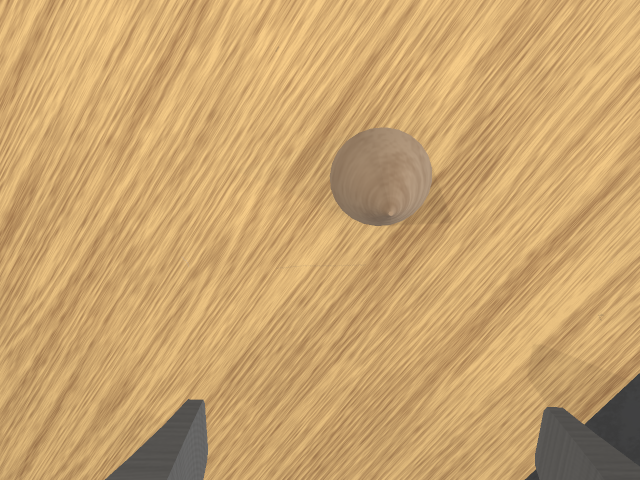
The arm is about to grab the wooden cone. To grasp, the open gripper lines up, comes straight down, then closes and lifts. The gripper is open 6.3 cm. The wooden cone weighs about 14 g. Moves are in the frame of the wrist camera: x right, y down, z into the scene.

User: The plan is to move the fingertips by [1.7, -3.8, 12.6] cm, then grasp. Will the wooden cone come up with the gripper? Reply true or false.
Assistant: false

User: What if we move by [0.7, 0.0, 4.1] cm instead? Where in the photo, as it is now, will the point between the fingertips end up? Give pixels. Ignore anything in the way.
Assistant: [387, 379]

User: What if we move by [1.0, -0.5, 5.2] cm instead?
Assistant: [390, 351]

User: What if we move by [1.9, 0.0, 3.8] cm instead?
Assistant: [436, 382]

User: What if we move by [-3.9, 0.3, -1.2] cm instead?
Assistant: [146, 471]

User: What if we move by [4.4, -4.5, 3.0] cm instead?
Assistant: [545, 203]

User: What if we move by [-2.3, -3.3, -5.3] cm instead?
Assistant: [186, 266]
